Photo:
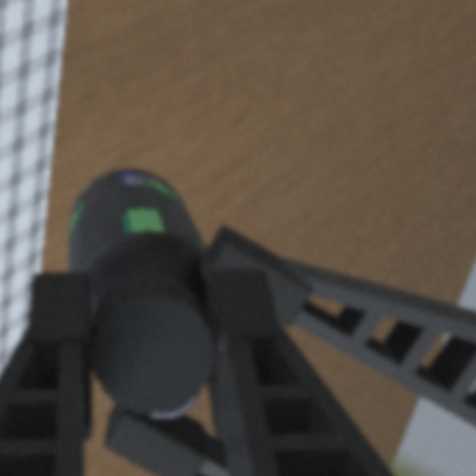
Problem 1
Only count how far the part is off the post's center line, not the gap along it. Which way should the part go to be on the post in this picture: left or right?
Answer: right
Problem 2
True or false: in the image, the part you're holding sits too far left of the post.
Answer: True
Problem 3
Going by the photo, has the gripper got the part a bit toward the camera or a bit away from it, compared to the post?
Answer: A bit toward the camera, 10.5 mm.
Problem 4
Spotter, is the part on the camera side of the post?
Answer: Yes
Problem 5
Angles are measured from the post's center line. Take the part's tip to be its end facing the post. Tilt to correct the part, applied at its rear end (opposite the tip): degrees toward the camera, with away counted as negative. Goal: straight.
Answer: -4°
